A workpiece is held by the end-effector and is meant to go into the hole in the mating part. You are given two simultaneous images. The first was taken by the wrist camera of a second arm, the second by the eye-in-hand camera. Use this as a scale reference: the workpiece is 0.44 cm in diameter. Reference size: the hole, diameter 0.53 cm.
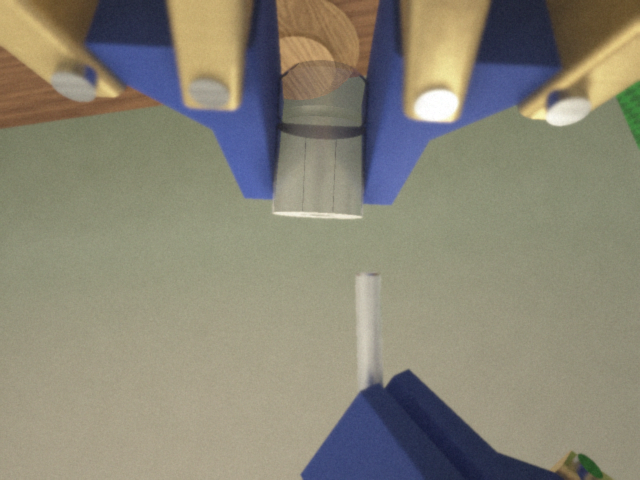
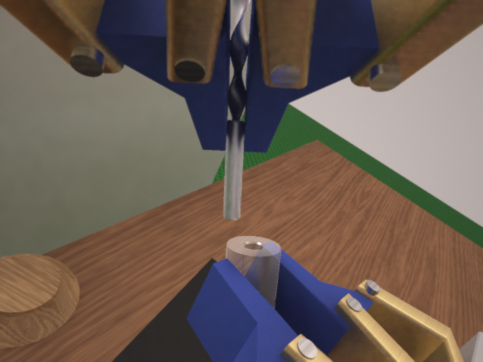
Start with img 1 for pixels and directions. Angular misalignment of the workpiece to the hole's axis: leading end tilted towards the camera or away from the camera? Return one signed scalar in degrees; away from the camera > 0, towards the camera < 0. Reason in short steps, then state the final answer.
If it were straight, the workpiece would be seen about 94° from end-on
It's seen about 94° from end-on
Its rear end leans 94 - 94 = 0°
Answer: 0
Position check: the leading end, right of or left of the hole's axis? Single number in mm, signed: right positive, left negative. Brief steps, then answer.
Leading end at [367, 272], hole at [317, 215]
Gap along the axis ≈ 9.5 mm
Pushed straight in, it lands at [370, 218]
Its miss has a component of 53.1 px right
Scale that way ≈ 5.82 px/mm
Offset = 53.1 / 5.82 = 9.1 mm
Answer: 9.1
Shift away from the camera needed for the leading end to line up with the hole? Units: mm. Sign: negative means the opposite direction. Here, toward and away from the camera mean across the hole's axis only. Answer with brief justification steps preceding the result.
Img 1: leading end at [367, 272], hole at [317, 215]
Img 2: leading end at [231, 217], hole at [253, 245]
Let g be the gap along the axis, d the offset away from img 1's camera, and s the offset to the right in img 1
s ≈ 9.1 mm
In img 1 it looks 9.5 mm out along the axis: 1.0 g + 0.05 d = 9.5
In img 2 it looks -6.3 mm across the axis (right is positive): -0.84 d - 0.54 s = -6.3
Solving: g = 9.4 mm, d = 1.6 mm
Answer: -1.6
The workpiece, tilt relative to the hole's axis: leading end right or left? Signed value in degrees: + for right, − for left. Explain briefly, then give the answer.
Leading end at [367, 272]
10 mm back along its center line: [369, 330]
If it were straight, that would be at [365, 330]
The difference has a component of 4.0 px right
At about 5.78 px/mm, that's 4.0 / 5.78 = 0.7 mm
Its rear end leans asin(0.7 / 10) = 4° that way, so its leading end points left
Answer: -4
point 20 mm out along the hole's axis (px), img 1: [312, 332]
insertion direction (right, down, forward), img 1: [0.05, -1.00, -0.01]
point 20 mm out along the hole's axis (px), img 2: [260, 175]
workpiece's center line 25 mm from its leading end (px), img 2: [235, 119]
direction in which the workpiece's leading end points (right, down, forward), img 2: [-0.05, 0.97, 0.24]
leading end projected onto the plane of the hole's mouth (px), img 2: [228, 252]
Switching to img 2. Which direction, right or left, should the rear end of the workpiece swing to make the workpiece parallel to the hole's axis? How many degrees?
2° right
